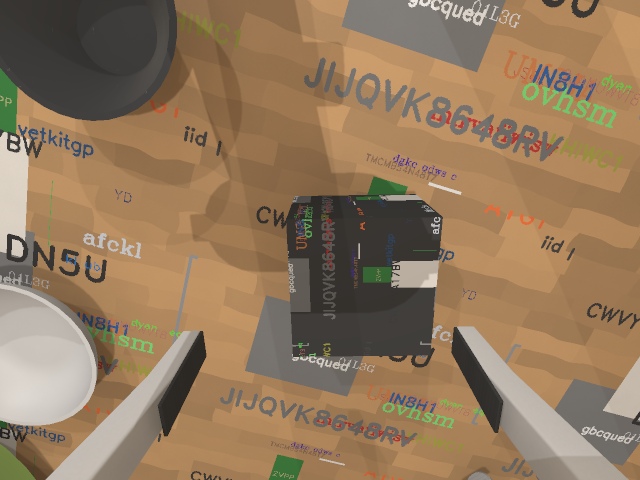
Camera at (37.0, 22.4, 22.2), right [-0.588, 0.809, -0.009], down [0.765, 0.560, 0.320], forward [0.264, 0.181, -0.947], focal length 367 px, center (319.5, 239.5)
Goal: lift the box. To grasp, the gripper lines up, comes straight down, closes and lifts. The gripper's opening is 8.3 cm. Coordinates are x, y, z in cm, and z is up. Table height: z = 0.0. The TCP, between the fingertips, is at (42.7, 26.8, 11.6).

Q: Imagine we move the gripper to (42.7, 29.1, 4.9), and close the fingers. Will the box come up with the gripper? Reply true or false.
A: true

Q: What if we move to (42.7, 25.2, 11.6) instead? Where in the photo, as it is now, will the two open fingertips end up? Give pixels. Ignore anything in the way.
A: (163, 318) and (415, 314)

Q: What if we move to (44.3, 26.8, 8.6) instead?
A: (207, 327) and (403, 324)

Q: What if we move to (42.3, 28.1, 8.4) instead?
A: (261, 308) and (458, 304)

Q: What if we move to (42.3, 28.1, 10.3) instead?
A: (250, 334) and (474, 331)

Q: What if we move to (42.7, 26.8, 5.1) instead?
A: (244, 268) and (409, 264)

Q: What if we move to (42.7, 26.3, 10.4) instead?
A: (205, 318) and (432, 314)

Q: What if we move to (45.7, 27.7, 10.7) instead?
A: (194, 396) and (409, 393)

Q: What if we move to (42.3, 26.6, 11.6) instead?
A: (208, 331) and (458, 327)
